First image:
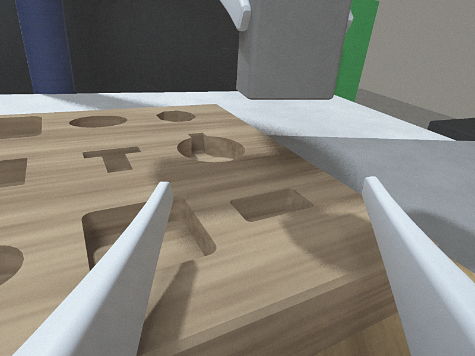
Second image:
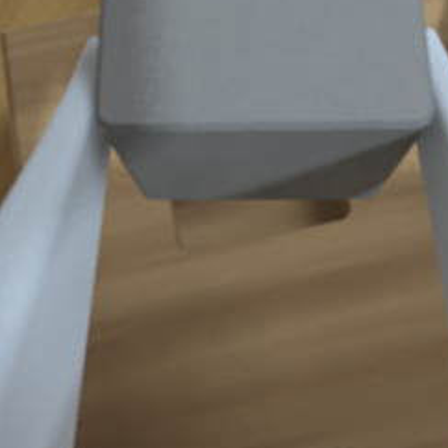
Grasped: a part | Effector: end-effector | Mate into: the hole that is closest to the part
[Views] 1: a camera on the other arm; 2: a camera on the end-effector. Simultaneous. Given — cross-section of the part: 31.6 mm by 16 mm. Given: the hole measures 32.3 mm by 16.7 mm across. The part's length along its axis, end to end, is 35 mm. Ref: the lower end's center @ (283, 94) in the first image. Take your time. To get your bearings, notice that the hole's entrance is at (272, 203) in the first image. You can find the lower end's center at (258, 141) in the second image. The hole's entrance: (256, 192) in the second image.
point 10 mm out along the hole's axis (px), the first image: (275, 182)
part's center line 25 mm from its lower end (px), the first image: (293, 15)
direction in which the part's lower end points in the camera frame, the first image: [-0.06, 0.89, 0.45]
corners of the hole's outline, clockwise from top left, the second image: (162, 167), (329, 131), (353, 217), (179, 255)
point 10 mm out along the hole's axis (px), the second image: (255, 179)
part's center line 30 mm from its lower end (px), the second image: (260, 66)
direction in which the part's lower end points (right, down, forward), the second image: [0.07, 0.38, 0.92]
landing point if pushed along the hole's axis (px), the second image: (259, 206)
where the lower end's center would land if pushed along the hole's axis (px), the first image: (268, 200)
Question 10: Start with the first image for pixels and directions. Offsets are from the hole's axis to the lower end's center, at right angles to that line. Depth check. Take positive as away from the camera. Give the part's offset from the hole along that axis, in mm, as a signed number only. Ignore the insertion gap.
+2.1
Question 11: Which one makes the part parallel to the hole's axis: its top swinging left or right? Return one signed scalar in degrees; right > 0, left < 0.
1
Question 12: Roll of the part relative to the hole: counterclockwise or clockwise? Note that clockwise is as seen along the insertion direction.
clockwise
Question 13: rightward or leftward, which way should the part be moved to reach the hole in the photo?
rightward
